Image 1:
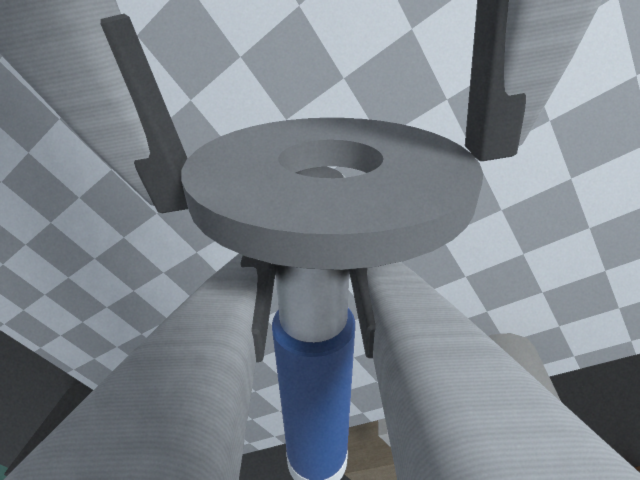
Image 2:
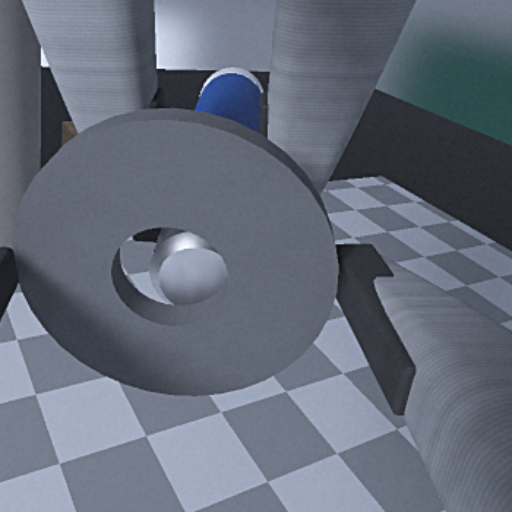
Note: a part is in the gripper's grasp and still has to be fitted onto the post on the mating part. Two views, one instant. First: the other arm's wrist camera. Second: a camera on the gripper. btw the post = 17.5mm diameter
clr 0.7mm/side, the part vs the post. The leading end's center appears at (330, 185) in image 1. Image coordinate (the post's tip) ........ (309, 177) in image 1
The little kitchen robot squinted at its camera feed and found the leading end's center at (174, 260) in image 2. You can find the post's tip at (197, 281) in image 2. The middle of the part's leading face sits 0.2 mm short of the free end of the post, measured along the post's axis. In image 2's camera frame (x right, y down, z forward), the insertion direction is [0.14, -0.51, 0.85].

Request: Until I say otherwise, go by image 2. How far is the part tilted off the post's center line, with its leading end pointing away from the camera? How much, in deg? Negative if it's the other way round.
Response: 0
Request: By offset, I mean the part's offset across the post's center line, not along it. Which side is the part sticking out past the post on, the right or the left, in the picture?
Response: left
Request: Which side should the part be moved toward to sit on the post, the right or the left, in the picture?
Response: right
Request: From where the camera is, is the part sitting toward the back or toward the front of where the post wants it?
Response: front
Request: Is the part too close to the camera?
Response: Yes.
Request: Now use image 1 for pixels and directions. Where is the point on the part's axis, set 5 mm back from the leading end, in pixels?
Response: (330, 160)
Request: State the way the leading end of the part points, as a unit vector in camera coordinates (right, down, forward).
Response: [0.01, 0.83, 0.56]
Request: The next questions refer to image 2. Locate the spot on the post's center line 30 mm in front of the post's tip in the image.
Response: (170, 419)
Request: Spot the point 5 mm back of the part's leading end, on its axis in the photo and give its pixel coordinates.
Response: (170, 276)
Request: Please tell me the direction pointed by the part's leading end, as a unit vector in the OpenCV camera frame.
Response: [0.14, -0.51, 0.85]
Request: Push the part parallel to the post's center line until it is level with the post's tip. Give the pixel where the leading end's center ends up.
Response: (174, 259)
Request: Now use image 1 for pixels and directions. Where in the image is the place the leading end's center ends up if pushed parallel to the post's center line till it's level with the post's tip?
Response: (330, 186)
